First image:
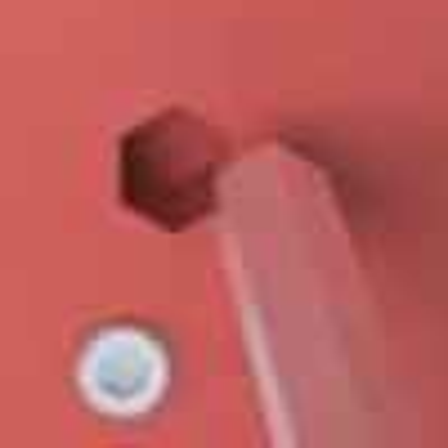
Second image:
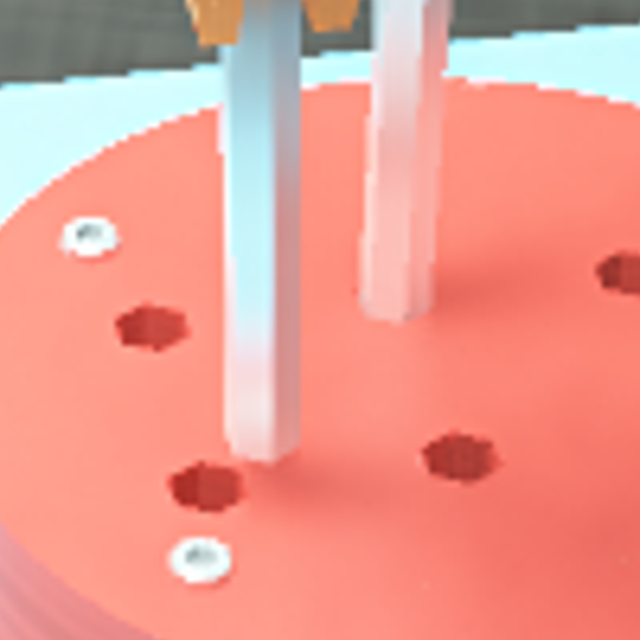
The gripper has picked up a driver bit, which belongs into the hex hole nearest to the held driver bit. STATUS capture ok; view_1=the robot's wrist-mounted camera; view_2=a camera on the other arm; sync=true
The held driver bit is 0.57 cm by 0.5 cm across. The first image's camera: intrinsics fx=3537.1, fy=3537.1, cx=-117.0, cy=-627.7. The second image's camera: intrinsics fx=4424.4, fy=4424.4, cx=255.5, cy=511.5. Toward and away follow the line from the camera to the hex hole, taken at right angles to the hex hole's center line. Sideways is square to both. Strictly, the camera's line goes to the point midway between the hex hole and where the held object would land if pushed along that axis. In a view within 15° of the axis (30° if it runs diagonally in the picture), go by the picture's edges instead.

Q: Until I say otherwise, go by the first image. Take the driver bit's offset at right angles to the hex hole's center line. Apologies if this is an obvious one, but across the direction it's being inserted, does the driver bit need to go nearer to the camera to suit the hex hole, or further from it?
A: nearer
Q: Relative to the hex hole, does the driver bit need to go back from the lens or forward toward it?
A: Forward toward the lens, 2 mm.
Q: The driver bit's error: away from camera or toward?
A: Away from the camera.
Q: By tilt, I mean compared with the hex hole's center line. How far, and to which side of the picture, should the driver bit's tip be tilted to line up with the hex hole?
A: 3.5° to the left
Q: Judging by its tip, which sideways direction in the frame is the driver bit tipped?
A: Right
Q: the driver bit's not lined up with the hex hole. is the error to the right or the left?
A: to the right
